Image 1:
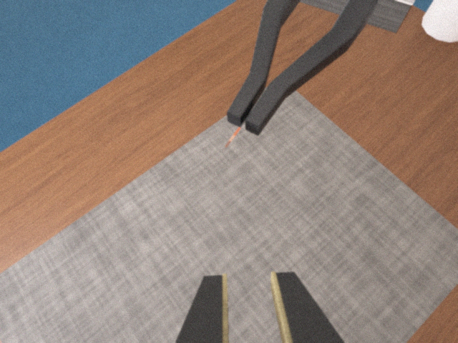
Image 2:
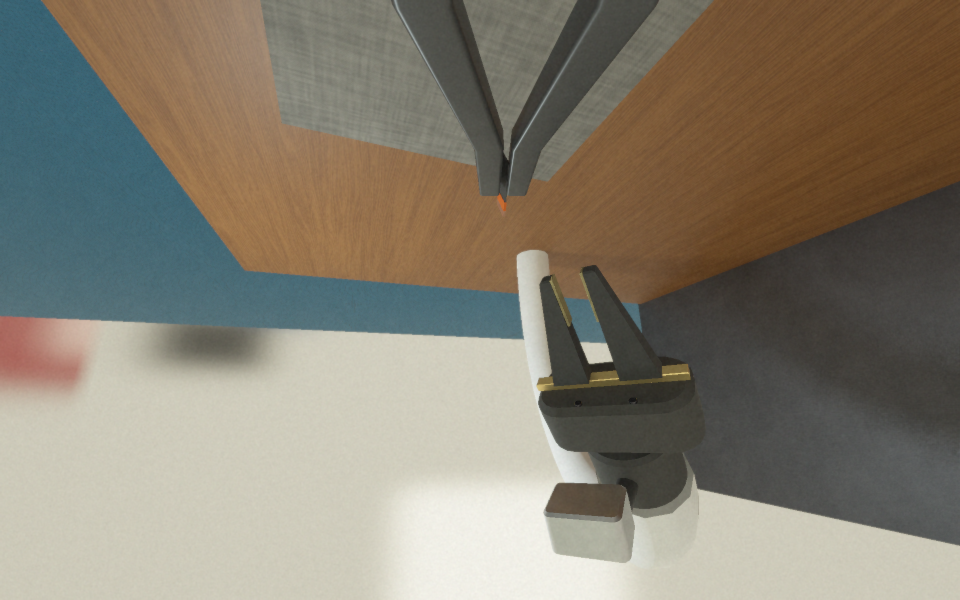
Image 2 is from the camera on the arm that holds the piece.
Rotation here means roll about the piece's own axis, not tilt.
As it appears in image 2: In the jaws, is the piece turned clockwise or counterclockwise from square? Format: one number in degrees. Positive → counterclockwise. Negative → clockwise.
19.8
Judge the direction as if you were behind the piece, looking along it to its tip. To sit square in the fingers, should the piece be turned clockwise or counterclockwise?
Clockwise
